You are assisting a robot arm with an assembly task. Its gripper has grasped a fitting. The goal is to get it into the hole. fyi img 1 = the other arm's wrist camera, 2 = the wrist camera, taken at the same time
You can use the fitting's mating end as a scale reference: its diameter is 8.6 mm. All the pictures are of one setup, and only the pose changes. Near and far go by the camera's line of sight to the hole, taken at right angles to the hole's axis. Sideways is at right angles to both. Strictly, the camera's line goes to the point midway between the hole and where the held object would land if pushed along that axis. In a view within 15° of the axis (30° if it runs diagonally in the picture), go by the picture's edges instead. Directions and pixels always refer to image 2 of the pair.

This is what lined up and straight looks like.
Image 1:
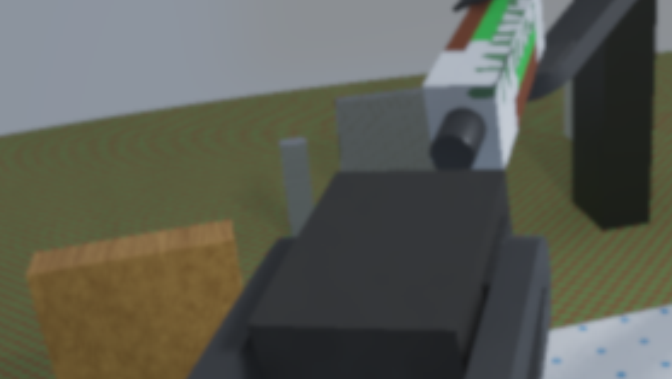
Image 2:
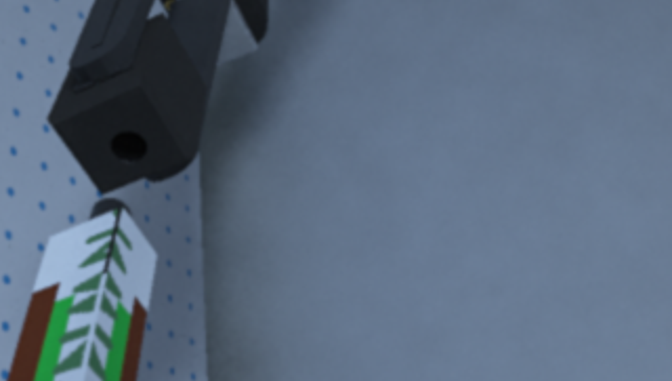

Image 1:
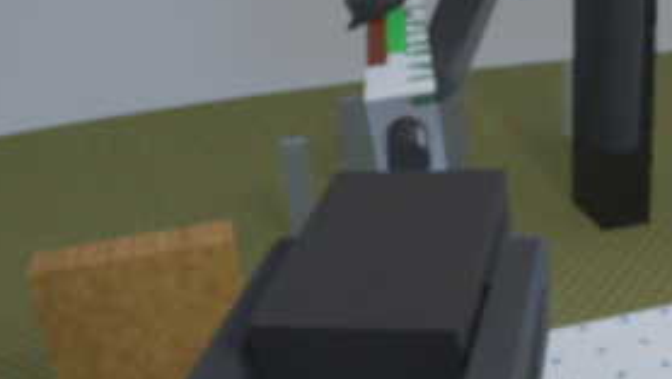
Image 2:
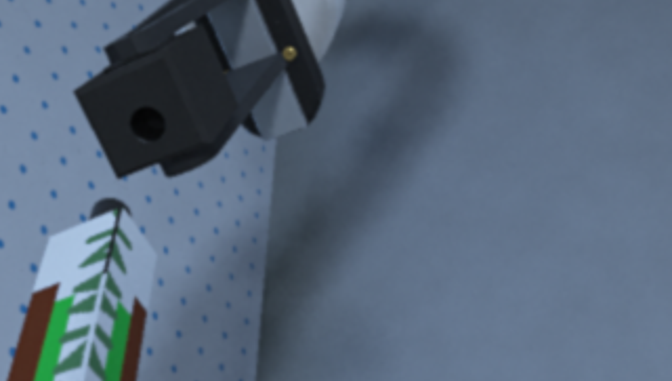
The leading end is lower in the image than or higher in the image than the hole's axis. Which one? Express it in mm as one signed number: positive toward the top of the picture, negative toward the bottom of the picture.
-10.6
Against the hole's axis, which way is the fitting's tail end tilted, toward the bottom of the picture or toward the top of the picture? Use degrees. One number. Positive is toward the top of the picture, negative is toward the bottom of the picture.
-15.2
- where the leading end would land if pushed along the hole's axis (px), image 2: [150, 165]

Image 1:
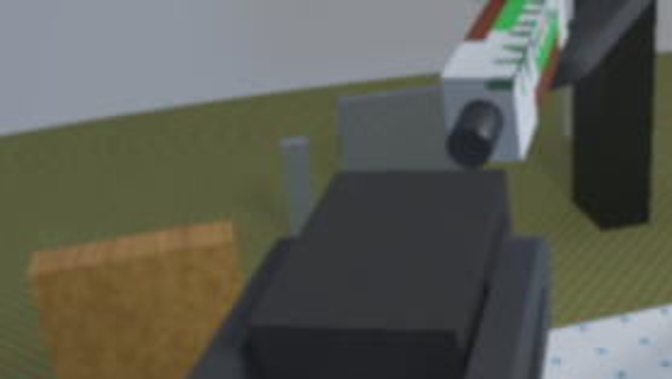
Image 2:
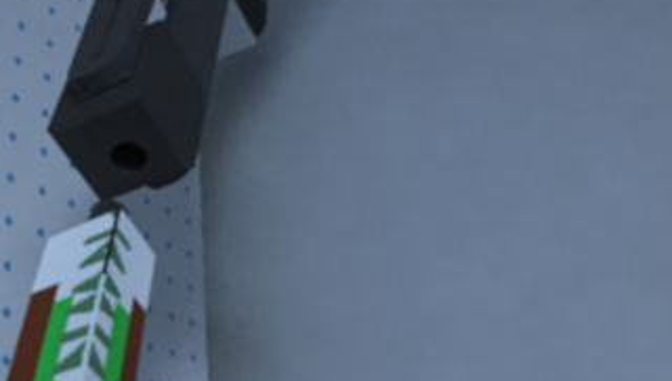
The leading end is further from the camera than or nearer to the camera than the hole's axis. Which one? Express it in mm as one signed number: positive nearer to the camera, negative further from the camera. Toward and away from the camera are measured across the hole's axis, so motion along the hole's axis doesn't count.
3.3
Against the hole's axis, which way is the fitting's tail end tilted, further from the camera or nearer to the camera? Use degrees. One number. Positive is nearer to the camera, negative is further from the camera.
2.6
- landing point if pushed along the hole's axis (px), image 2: [126, 145]

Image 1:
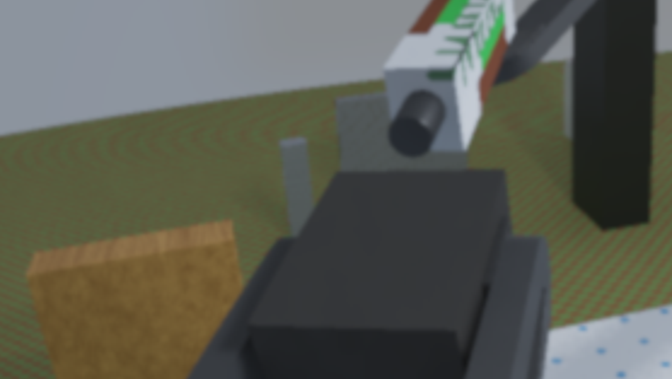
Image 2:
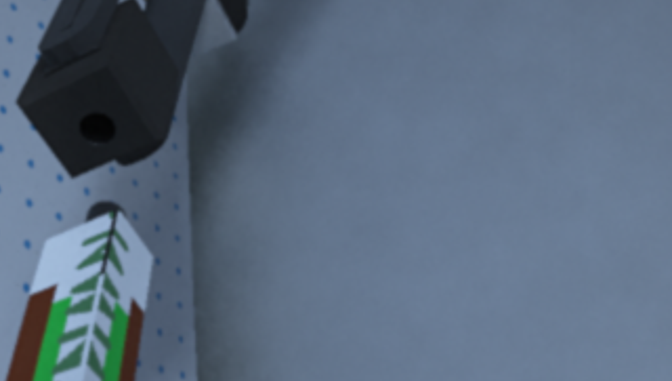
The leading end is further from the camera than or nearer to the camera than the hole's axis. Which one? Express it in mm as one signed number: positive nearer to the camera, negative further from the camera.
-3.2
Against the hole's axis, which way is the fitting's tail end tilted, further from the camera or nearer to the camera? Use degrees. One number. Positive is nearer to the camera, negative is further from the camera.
0.8
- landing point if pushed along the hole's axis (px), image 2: [124, 148]

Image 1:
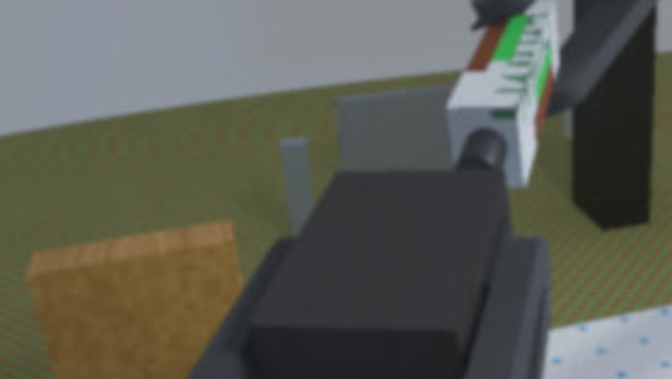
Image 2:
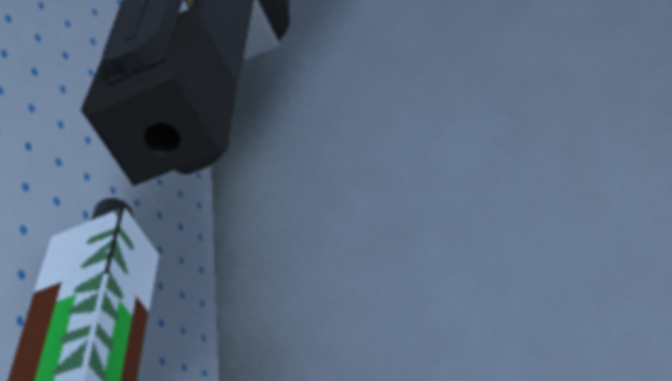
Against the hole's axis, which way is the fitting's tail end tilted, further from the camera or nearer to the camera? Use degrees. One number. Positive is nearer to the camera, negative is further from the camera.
0.0
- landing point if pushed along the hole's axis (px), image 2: [133, 138]

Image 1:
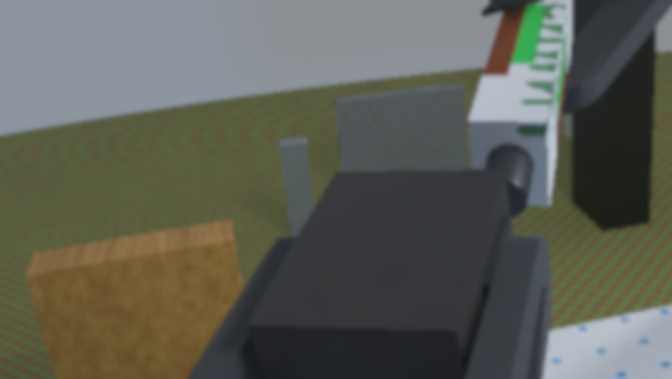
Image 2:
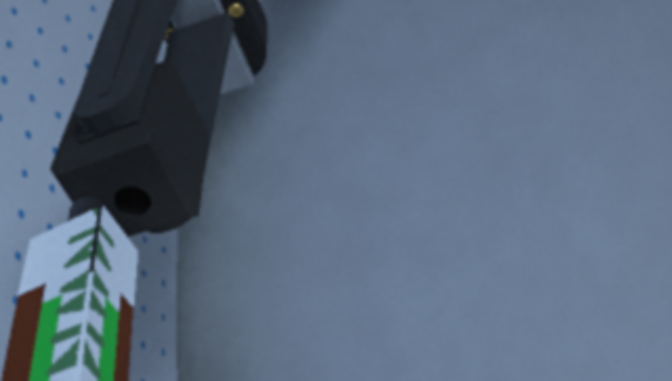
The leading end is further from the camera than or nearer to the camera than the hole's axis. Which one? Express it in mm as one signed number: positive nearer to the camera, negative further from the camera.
6.5
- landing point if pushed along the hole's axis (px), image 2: [101, 171]
